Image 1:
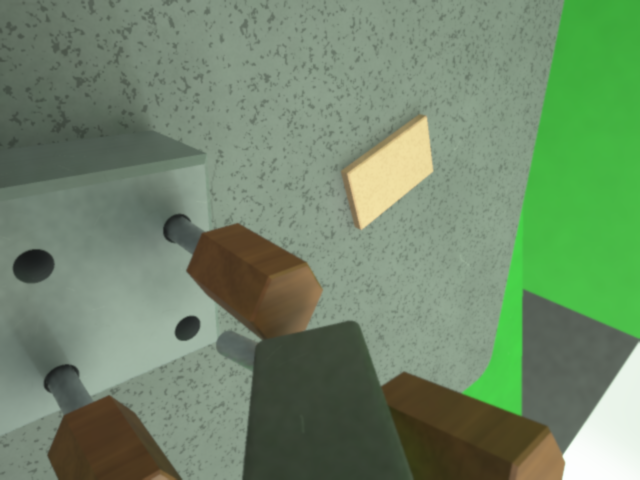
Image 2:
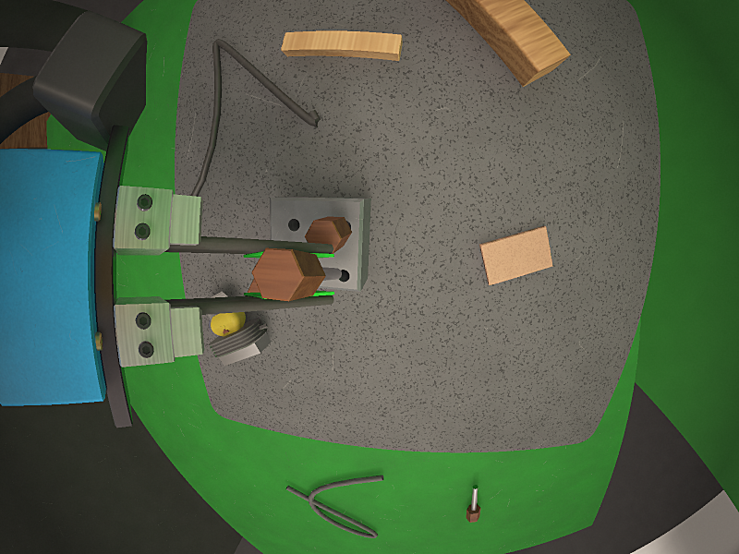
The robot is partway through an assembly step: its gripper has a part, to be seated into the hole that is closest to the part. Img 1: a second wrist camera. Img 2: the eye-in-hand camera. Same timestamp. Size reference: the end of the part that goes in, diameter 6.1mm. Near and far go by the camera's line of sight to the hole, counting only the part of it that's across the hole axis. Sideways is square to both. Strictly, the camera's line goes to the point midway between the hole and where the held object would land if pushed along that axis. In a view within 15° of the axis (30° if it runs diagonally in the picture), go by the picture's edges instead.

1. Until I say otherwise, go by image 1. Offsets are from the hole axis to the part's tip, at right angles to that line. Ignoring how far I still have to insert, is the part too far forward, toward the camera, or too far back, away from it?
It's too far forward.

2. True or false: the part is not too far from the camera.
True

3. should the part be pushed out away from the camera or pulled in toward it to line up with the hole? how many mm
pushed out away from the camera, 5.4 mm

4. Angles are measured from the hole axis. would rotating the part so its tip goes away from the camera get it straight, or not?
no

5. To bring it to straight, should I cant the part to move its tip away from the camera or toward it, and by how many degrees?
Tip toward the camera, 12°

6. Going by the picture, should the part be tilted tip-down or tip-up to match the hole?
tip-up

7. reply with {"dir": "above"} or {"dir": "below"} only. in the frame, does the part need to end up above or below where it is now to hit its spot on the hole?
{"dir": "below"}
